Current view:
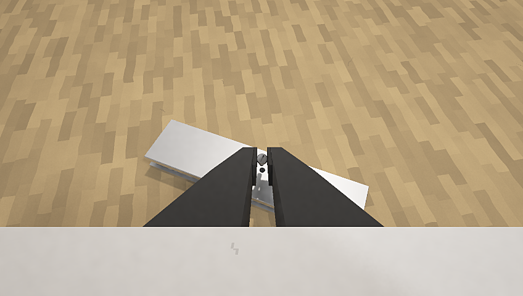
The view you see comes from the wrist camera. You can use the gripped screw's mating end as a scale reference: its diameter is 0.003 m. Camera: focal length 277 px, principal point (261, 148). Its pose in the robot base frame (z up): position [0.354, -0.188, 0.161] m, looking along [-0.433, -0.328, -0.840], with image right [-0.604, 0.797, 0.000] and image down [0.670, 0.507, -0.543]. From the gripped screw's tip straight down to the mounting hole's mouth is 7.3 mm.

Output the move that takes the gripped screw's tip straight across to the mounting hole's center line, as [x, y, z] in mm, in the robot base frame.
[0.0, 0.5, 0.0]

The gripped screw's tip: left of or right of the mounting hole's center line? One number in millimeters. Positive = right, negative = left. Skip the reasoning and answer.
-0.4

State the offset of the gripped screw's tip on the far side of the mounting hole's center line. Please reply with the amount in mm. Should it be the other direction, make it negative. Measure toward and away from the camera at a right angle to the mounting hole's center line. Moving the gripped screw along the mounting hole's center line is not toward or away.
0.3

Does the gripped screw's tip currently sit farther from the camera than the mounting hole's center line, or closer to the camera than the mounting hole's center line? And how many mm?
0.3 mm farther

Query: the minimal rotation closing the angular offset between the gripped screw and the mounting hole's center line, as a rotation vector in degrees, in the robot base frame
[14, -16, 0]

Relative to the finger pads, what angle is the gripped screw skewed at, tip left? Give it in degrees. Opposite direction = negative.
1

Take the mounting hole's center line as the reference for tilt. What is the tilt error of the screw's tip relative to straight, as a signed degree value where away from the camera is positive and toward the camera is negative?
+21°

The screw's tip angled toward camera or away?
away

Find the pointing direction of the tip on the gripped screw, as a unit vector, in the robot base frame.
[-0.28, -0.23, -0.93]

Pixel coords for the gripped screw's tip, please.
(261, 163)

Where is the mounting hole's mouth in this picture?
(262, 170)

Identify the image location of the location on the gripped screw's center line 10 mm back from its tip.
(261, 160)

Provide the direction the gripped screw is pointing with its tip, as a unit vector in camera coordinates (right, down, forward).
[-0.02, 0.20, 0.98]

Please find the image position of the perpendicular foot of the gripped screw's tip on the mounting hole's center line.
(262, 164)

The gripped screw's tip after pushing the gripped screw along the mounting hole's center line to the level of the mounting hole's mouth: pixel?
(261, 169)

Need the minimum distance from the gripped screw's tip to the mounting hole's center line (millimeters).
0.5
